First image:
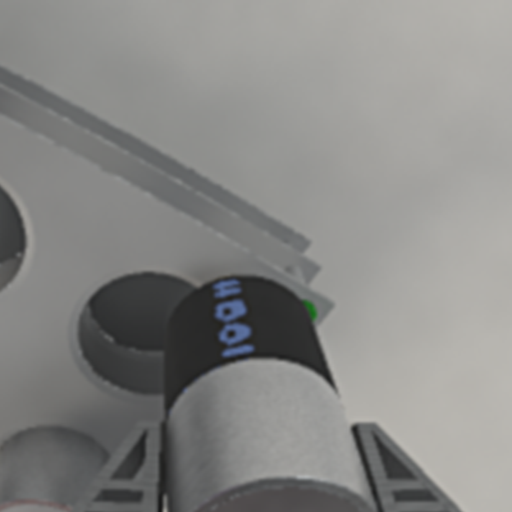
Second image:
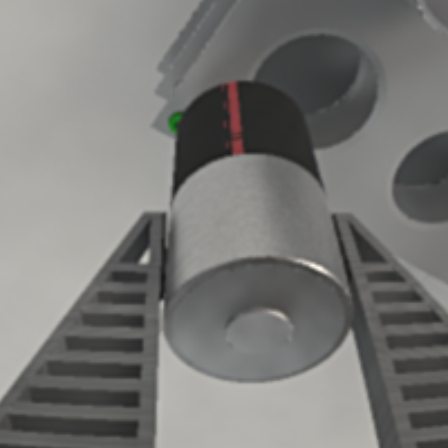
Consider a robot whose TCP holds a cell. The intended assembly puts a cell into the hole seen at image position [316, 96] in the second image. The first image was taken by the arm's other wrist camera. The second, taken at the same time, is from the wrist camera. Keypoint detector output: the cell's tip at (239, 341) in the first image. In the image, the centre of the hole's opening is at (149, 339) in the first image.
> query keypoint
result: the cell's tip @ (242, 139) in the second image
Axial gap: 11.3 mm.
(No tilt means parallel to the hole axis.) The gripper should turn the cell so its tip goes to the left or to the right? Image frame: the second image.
So the tip goes to the left.
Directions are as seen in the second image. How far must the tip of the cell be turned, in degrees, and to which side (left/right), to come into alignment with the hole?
2 degrees, left
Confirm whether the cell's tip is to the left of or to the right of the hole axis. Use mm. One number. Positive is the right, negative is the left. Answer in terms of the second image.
-21
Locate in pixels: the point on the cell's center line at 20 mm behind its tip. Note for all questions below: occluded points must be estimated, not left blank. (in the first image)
(249, 396)
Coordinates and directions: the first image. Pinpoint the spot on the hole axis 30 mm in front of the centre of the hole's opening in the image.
(143, 418)
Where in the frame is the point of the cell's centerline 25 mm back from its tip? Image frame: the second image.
(247, 201)
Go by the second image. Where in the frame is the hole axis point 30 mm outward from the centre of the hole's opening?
(340, 160)
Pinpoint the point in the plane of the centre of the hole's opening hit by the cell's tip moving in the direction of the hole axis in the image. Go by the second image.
(238, 117)
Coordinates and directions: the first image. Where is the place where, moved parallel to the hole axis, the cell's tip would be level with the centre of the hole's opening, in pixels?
(236, 316)
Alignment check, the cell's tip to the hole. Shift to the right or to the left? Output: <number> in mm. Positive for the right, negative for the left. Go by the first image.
-20
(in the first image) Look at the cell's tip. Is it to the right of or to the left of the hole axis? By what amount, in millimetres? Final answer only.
20 mm right
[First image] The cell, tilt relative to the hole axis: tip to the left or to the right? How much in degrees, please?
2° left
